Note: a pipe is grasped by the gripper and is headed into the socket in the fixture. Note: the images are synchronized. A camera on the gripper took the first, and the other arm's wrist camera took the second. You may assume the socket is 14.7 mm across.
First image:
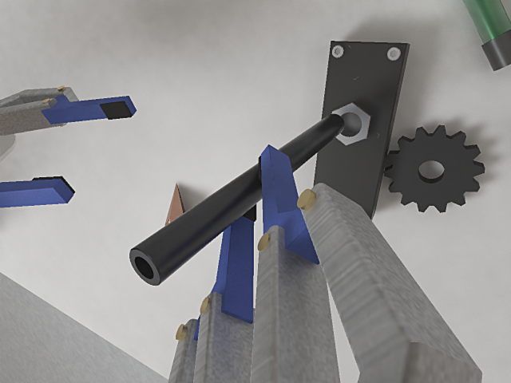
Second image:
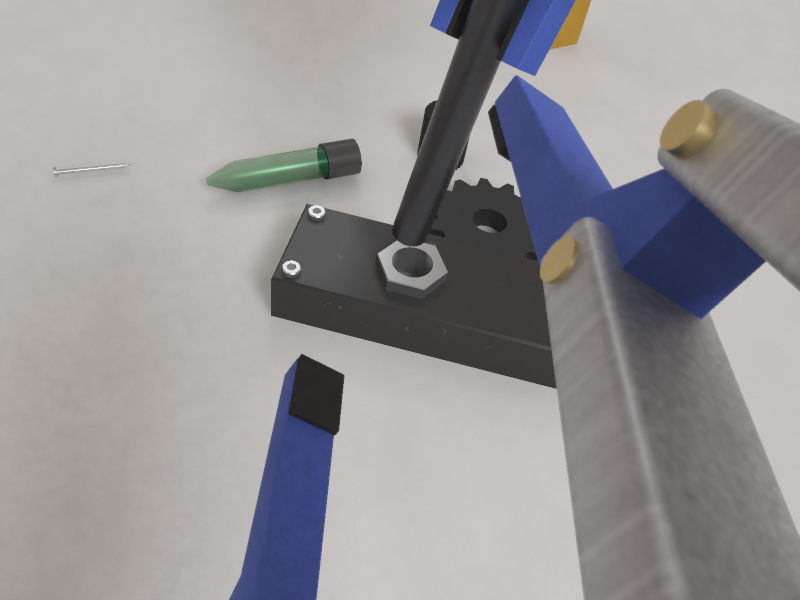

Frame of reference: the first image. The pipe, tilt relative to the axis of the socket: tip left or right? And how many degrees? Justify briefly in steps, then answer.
Tip at (334,124)
50 mm back along its center line: (292,155)
If it were straight, that would be at (303,143)
The difference has a component of 10.4 px left
At about 2.17 px/mm, that's 10.4 / 2.17 = 4.8 mm
Its back end leans asin(4.8 / 50) = 6° that way, so its tip points right
Answer: right, 6°
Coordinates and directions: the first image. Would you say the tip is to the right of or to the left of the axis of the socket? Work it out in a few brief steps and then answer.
Tip at (334,124), socket at (349,124)
Gap along the axis ≈ 17.9 mm
Pushed straight in, it lands at (342,119)
Its miss has a component of 7.6 px left
Scale that way ≈ 1.69 px/mm
Offset = 7.6 / 1.69 = 4.5 mm
Answer: left
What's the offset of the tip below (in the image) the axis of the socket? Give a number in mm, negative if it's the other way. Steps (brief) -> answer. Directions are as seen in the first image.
Tip at (334,124), socket at (349,124)
Gap along the axis ≈ 17.9 mm
Pushed straight in, it lands at (342,119)
Its miss has a component of 4.7 px toward the top of the picture
Scale that way ≈ 1.69 px/mm
Offset = 4.7 / 1.69 = 2.8 mm
Answer: -2.8
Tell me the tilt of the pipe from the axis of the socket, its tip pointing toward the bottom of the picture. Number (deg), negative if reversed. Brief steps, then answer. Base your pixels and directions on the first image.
Tip at (334,124)
50 mm back along its center line: (292,155)
If it were straight, that would be at (303,143)
The difference has a component of 13.7 px toward the bottom of the picture
At about 2.23 px/mm, that's 13.7 / 2.23 = 6.1 mm
Its back end leans asin(6.1 / 50) = 7° that way, so its tip points toward the top of the picture
Answer: -7
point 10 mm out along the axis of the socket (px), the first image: (345,127)
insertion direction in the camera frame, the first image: [0.46, -0.33, 0.82]
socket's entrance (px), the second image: (412,262)
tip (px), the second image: (409,232)
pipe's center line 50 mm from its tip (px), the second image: (453,120)
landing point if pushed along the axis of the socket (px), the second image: (402,269)
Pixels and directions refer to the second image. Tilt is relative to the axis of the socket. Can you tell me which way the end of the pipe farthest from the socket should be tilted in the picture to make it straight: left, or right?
Left
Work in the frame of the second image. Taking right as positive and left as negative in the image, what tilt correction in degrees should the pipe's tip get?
7°
